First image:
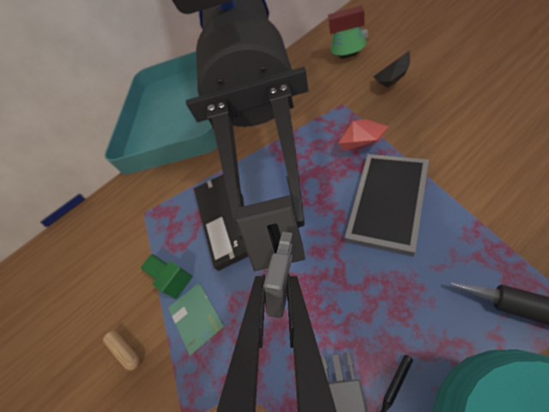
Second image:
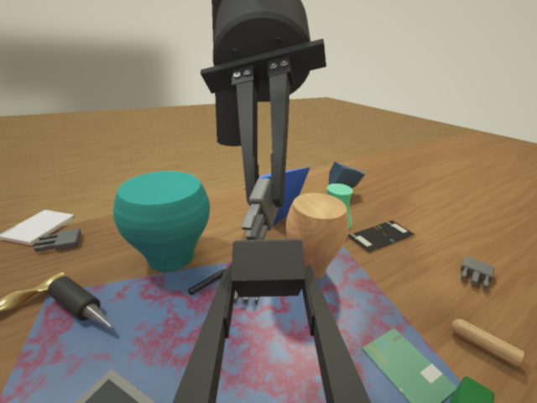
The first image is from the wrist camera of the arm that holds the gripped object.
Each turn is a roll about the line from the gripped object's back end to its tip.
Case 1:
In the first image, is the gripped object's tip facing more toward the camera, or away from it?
away
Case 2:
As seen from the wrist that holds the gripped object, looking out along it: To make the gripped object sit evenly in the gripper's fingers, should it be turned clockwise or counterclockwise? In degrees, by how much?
clockwise, 2°
